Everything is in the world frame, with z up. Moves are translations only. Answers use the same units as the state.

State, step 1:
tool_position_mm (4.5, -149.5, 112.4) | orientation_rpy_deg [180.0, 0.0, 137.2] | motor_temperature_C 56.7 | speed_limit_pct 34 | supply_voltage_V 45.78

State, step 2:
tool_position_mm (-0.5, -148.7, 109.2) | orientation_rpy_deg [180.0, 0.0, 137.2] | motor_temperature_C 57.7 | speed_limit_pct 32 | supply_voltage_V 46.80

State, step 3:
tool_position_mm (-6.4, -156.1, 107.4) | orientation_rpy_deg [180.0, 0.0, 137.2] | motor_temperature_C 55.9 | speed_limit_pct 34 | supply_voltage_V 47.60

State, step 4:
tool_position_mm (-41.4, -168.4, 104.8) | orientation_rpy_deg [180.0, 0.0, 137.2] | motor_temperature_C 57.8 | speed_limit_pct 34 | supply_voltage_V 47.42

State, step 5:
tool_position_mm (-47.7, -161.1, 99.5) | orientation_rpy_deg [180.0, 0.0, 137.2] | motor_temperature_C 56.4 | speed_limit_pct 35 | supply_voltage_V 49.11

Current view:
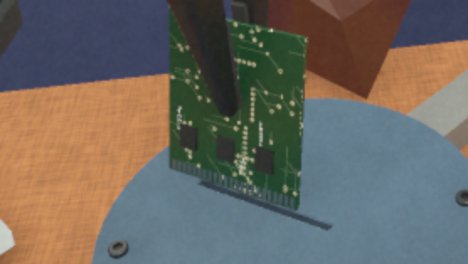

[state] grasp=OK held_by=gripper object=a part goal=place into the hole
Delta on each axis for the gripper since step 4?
(-6.3, 7.3, -5.3)
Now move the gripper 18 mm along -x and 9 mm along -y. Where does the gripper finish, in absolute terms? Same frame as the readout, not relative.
(-65.7, -170.1, 99.5)
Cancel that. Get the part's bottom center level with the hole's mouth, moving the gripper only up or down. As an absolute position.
(-47.7, -161.1, 97.0)
